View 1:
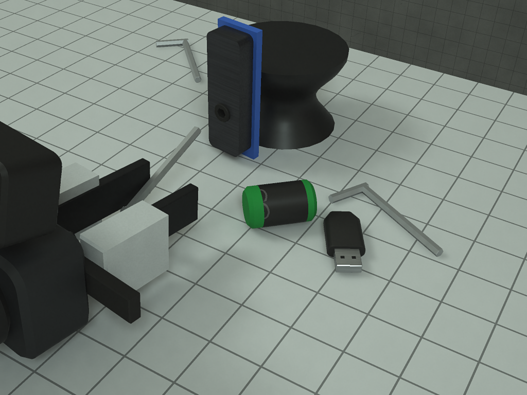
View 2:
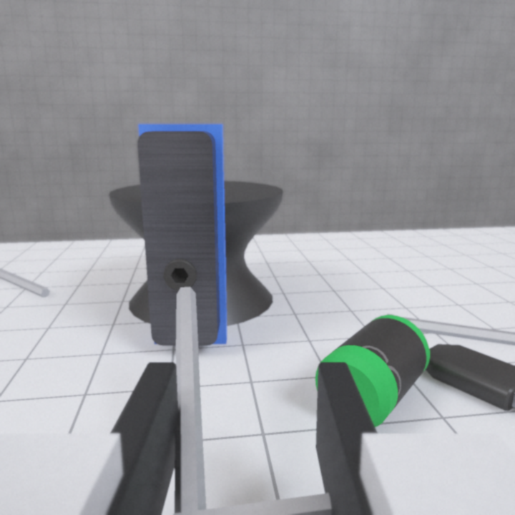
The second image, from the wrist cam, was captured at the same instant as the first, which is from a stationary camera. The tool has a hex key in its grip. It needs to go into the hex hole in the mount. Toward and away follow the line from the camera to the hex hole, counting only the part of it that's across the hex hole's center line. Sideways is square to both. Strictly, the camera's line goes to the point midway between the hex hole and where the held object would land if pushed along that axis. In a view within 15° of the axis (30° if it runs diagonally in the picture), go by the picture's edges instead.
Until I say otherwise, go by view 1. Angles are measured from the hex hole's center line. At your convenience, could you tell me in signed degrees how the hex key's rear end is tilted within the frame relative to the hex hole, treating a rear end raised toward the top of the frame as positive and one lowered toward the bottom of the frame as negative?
-16°

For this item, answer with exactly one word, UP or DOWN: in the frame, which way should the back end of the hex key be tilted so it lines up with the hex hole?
UP

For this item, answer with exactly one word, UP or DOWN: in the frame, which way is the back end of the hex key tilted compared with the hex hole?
DOWN

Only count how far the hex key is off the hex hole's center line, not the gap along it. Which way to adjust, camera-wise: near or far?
Far.

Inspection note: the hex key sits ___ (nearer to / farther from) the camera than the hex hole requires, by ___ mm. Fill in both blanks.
Nearer to, 6.9 mm
